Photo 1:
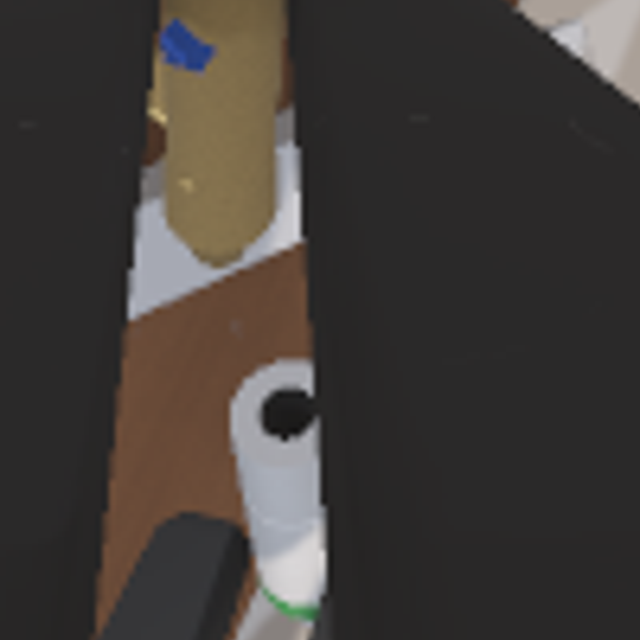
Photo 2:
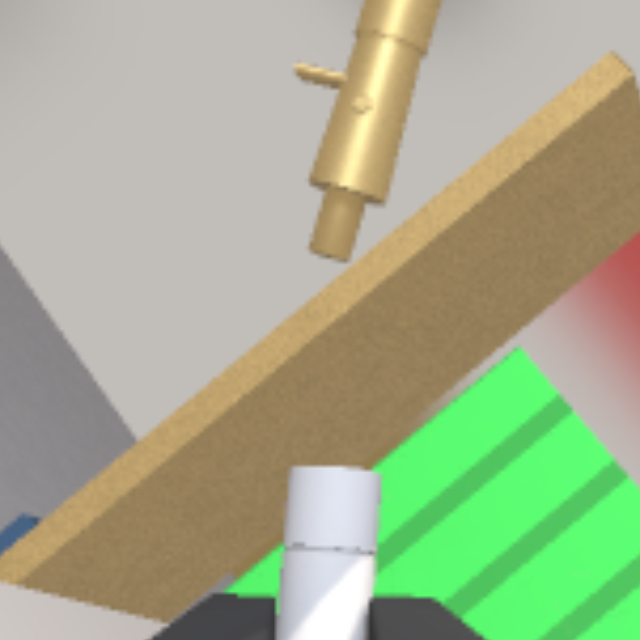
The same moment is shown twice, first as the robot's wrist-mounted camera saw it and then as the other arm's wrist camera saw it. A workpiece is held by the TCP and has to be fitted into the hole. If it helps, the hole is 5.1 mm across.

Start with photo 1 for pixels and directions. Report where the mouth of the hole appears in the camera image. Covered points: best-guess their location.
(287, 413)

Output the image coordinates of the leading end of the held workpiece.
(219, 240)

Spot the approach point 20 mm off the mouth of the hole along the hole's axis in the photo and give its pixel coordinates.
(262, 267)

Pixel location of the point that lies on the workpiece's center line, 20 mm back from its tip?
(221, 121)

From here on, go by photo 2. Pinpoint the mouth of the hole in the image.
(336, 472)

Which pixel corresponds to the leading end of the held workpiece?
(328, 256)

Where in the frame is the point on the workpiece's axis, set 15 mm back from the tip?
(365, 129)

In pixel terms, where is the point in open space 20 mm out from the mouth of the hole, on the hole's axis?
(351, 293)

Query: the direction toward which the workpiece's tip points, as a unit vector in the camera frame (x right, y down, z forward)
[-0.27, 0.96, -0.12]

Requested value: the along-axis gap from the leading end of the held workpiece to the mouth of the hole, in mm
23.8 mm

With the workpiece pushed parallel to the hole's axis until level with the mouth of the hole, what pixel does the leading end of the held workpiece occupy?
(309, 469)

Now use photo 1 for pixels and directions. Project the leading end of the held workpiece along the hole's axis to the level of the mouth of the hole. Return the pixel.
(251, 415)

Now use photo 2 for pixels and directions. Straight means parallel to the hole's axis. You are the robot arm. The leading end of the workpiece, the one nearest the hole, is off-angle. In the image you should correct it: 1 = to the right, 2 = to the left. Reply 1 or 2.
1

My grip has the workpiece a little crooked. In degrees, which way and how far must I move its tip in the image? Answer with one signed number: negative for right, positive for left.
-11°

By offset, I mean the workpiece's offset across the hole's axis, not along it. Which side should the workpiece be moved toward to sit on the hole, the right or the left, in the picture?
right

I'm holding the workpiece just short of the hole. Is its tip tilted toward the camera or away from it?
Away from the camera.

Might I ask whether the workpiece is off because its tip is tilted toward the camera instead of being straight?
No

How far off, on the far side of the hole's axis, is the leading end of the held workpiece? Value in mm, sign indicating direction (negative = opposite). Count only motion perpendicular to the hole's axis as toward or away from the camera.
-1.0
